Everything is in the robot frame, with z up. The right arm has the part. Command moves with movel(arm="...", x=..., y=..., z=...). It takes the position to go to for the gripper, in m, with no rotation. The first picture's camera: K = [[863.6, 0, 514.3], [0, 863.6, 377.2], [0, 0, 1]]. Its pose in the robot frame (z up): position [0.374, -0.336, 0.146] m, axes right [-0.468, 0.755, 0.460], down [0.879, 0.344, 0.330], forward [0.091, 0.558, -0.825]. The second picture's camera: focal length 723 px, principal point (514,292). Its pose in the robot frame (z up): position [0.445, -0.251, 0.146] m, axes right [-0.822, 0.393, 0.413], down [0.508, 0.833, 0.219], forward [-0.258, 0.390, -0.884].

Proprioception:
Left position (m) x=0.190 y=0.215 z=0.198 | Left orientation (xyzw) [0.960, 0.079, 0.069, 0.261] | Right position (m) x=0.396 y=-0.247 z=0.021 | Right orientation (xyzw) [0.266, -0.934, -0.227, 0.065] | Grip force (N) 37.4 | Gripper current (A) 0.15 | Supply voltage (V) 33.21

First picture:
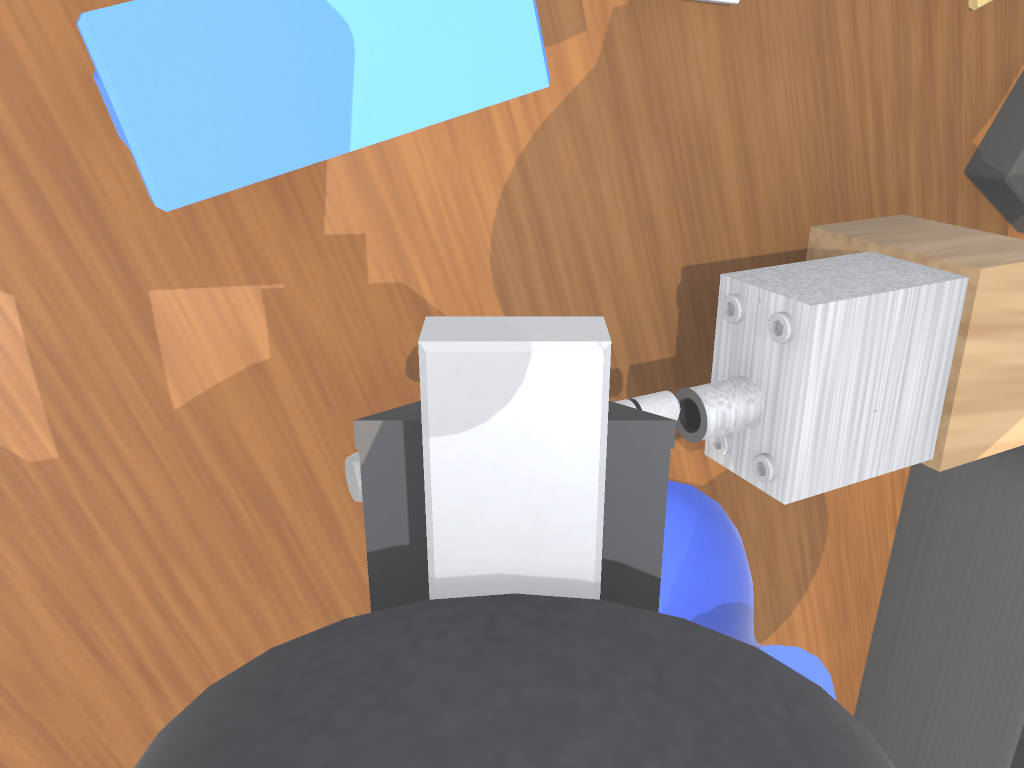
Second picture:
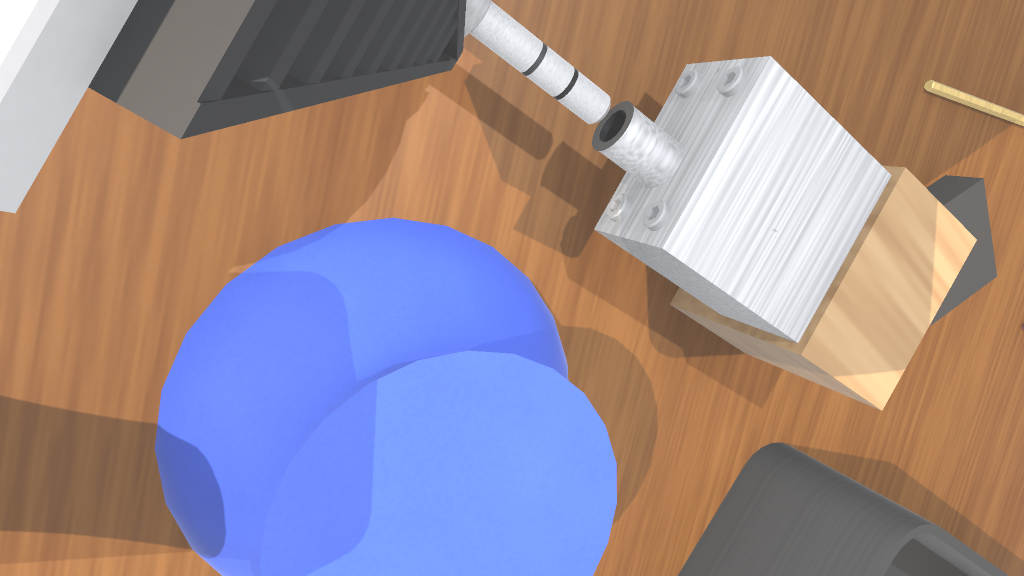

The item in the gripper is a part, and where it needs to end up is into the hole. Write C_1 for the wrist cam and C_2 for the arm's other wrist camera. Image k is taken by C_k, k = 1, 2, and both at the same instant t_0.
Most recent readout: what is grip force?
37.4 N
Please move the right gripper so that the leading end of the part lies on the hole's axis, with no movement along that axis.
movel(arm="right", x=0.397, y=-0.246, z=0.023)
